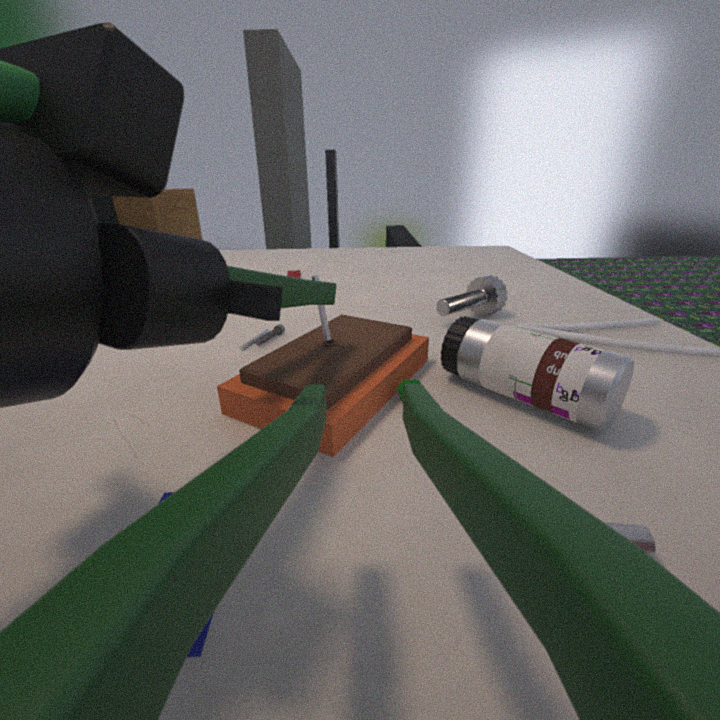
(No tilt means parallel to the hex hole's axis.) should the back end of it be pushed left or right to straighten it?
right
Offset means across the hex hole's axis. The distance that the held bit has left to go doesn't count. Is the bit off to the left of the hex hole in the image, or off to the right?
It's off to the left.
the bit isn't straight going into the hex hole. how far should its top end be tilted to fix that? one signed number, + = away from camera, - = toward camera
-5°
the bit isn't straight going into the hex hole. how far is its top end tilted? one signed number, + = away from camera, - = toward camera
+5°
